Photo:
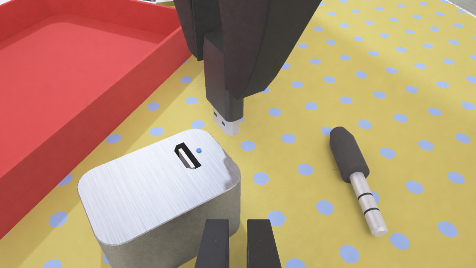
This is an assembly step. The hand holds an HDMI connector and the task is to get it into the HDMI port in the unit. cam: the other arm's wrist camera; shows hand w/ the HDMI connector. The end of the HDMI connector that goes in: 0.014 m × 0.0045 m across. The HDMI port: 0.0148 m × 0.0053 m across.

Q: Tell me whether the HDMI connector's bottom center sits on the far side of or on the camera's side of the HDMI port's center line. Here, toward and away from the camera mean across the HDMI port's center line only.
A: Far side

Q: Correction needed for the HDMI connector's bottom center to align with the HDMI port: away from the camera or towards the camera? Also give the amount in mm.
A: Towards, 8.1 mm
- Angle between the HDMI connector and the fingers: 0°
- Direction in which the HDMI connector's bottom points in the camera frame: [0.00, 0.73, 0.68]
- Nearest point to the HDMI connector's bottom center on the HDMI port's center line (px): (184, 143)

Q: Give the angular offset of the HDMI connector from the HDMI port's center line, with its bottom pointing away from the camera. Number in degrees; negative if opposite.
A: 0
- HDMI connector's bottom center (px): (224, 125)
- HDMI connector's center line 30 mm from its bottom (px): (222, 56)
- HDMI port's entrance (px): (186, 156)
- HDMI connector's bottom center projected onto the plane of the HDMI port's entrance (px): (225, 138)
